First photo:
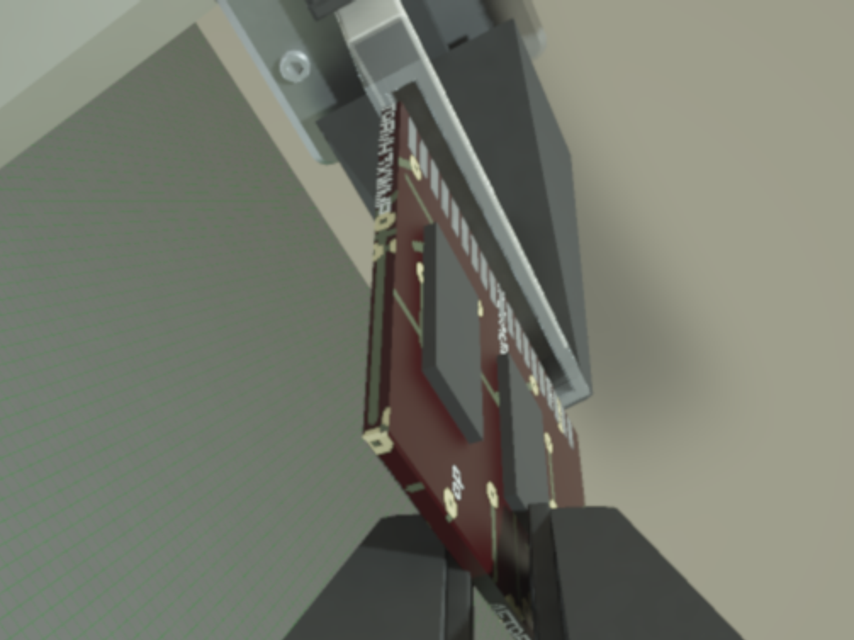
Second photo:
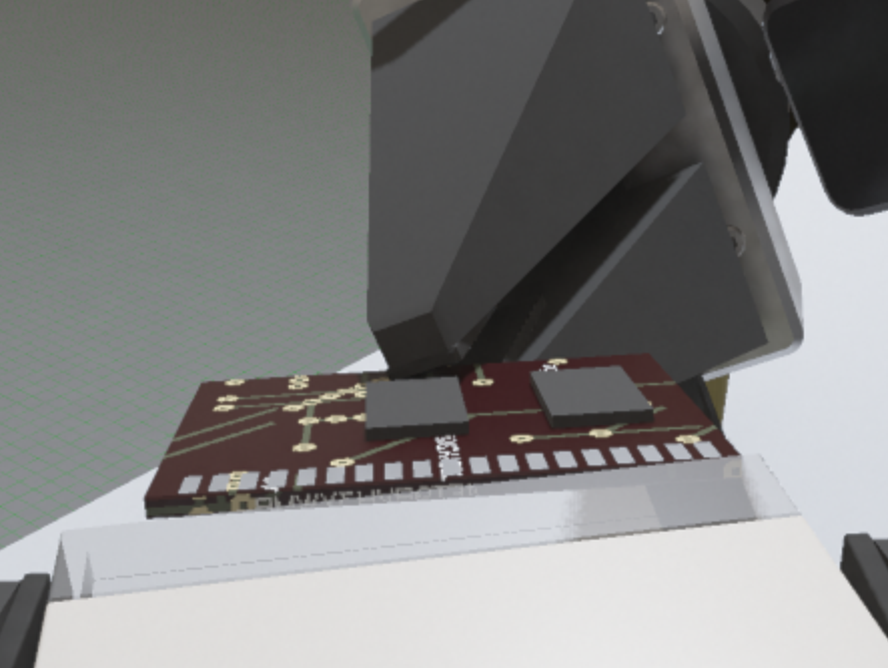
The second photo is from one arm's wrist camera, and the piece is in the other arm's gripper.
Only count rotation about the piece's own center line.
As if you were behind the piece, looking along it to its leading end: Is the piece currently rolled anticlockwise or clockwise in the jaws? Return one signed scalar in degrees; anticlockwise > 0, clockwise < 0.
+20

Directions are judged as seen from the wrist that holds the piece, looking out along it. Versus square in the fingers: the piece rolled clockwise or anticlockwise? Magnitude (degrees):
20° anticlockwise

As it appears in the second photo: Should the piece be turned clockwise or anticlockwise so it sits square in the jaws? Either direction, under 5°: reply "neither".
anticlockwise
